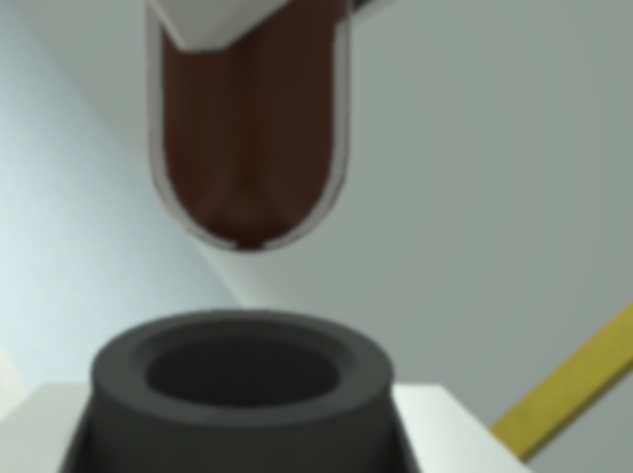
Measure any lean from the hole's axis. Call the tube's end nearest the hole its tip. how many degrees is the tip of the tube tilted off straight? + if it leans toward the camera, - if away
+2.5°

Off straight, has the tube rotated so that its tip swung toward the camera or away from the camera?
Toward the camera

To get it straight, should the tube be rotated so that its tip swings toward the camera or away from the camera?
Away from the camera

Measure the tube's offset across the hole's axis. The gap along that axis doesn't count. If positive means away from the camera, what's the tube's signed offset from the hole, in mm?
-3.7 mm
